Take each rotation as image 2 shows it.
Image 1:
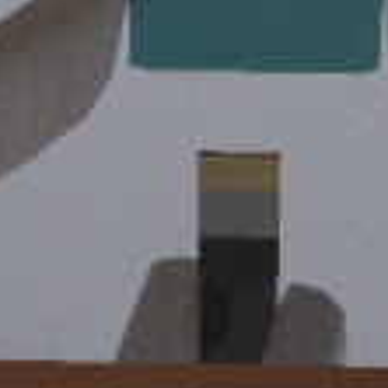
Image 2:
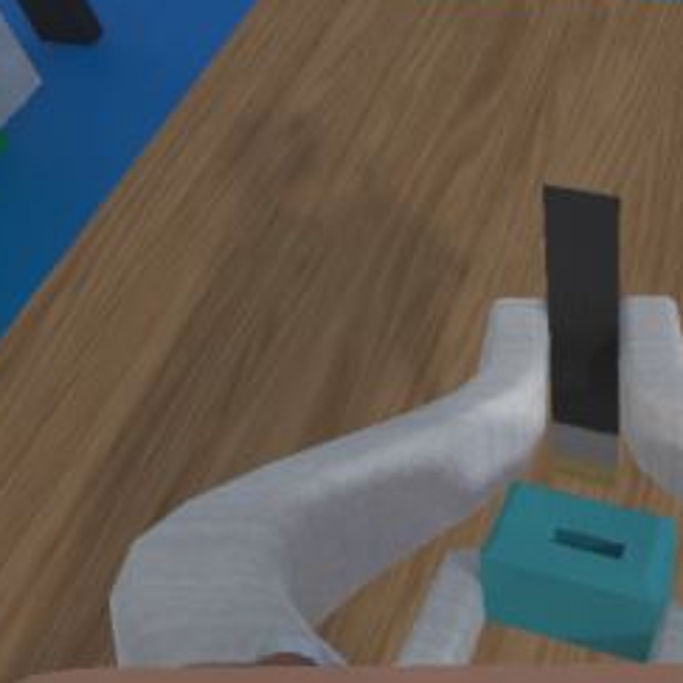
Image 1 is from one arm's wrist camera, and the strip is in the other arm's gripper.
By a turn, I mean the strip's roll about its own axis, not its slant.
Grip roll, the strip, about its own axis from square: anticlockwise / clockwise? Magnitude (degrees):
Clockwise, 16°
